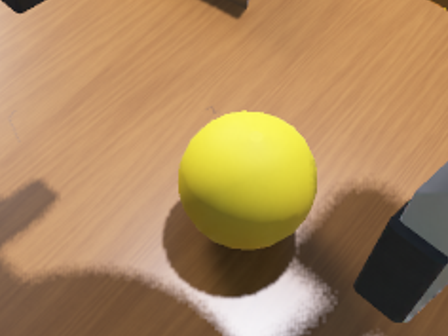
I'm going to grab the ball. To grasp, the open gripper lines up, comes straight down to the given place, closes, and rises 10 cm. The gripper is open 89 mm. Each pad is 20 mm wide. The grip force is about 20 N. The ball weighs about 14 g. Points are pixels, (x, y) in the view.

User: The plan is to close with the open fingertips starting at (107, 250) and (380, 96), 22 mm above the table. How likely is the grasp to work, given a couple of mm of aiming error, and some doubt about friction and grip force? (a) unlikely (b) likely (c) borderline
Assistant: c
